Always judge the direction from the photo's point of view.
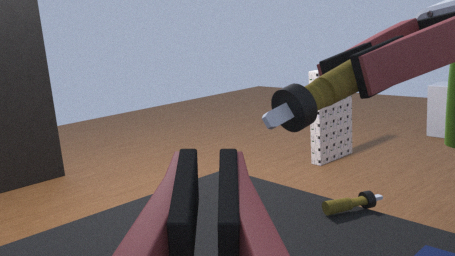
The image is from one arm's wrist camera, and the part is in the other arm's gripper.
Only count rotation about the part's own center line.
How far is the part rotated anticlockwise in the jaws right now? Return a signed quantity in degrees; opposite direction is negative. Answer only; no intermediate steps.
+19
